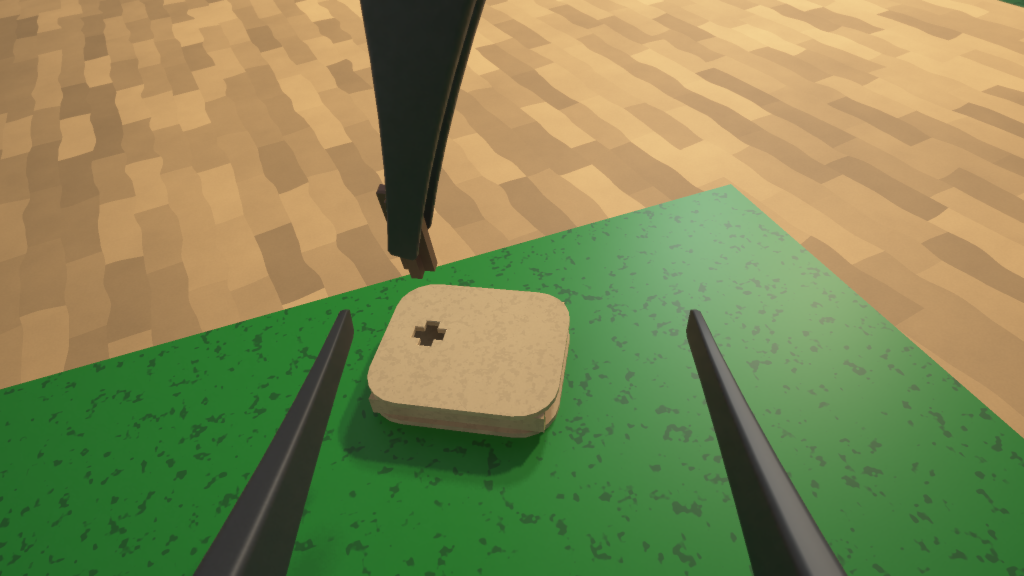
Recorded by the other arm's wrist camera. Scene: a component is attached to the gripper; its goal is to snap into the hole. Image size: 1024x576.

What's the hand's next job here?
Tilt the component's top 4° right and 10° farther from the camera, pivoting on its leading end. Move the component 2.5 mm left and 3.6 mm farther from the camera. Then guide it straight in.

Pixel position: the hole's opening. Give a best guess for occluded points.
[428, 333]

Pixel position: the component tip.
[421, 267]

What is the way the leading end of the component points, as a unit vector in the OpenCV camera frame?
[0.08, 0.59, 0.80]

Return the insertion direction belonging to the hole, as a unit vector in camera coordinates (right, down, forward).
[0.05, 0.73, 0.68]

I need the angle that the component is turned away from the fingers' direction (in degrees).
17

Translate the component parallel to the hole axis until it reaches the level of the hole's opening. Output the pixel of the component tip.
[436, 338]

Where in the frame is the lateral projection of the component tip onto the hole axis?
[412, 261]

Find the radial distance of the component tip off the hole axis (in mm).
4.4
